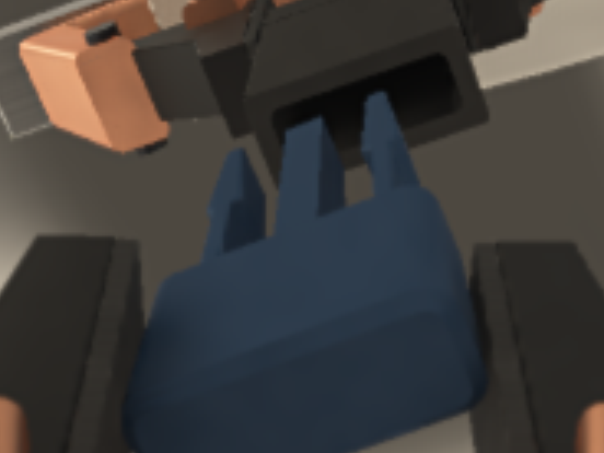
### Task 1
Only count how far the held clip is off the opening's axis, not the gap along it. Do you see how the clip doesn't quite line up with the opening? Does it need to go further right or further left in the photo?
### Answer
It needs to go further right.
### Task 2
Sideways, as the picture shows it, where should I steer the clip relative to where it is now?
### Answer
Further right
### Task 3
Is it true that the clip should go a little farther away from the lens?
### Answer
No
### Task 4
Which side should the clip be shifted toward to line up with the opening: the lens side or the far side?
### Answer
the lens side
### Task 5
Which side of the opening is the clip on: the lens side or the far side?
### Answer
the far side
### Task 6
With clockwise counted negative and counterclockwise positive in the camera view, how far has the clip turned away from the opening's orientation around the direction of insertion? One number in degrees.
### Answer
+2.3°
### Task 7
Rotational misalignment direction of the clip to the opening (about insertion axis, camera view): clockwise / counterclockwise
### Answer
counterclockwise
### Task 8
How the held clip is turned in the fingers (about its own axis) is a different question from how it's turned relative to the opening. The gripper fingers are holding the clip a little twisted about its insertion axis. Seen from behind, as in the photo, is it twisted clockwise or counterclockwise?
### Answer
Counterclockwise
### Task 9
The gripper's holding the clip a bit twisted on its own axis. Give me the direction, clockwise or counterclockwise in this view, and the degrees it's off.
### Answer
Counterclockwise, 23.7°
